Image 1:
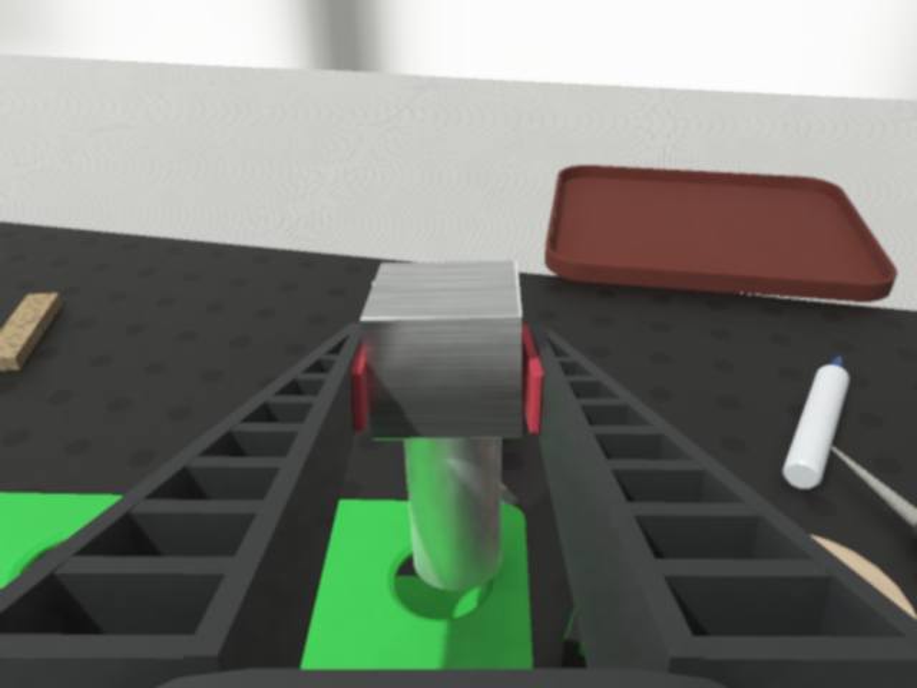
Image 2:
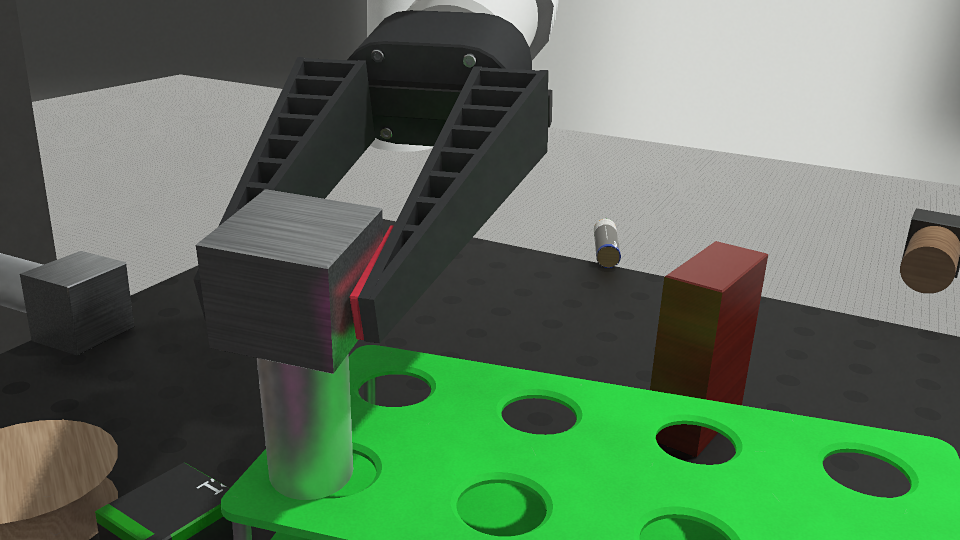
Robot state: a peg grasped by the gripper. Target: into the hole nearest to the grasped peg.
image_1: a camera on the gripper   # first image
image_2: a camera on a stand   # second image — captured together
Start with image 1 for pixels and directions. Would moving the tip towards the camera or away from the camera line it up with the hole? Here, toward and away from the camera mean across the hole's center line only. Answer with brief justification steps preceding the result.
Image 1: tip at [458, 558], hole at [440, 576]
Image 2: tip at [311, 470], hole at [333, 468]
Let g be the gap along the axis, d the offset away from image 1's camera, and s the offset to the right in image 1
s ≈ 4.8 mm
In image 1 it looks 4.6 mm out along the axis: 0.64 g + 0.77 d - 0.01 s = 4.6
In image 2 it looks -0.1 mm out along the axis: 0.82 g - 0.53 d + 0.22 s = -0.1
Solving: g = 1.6 mm, d = 4.7 mm
Answer: towards

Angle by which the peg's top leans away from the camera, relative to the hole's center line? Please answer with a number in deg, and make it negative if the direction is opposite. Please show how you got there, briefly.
Tip at [458, 558]
50 mm back along its center line: [450, 400]
If it were straight, that would be at [456, 414]
The difference has a component of 15.4 px away from the camera
At about 2.55 px/mm, that's 15.4 / 2.55 = 6.0 mm
Its top leans asin(6.0 / 50) = 7° that way, so its tip points towards the camera
Answer: 7

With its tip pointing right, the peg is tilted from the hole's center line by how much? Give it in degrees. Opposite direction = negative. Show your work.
Tip at [458, 558]
50 mm back along its center line: [450, 400]
If it were straight, that would be at [456, 414]
The difference has a component of 6.1 px left
At about 4.16 px/mm, that's 6.1 / 4.16 = 1.5 mm
Its top leans asin(1.5 / 50) = 2° that way, so its tip points right
Answer: 2

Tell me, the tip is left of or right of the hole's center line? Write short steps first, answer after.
Tip at [458, 558], hole at [440, 576]
Gap along the axis ≈ 1.6 mm
Pushed straight in, it lands at [458, 562]
Its miss has a component of 17.7 px right
Scale that way ≈ 3.67 px/mm
Offset = 17.7 / 3.67 = 4.8 mm
Answer: right

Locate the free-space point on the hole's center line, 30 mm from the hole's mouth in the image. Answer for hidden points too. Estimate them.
[438, 495]

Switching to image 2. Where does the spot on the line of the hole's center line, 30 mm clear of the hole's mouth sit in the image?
[330, 379]

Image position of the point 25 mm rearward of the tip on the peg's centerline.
[306, 401]

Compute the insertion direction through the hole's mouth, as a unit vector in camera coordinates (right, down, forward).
[-0.04, 0.92, 0.38]

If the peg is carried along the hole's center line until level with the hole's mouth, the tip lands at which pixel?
[311, 474]

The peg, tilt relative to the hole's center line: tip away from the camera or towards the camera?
away

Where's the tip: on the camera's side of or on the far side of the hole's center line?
camera's side
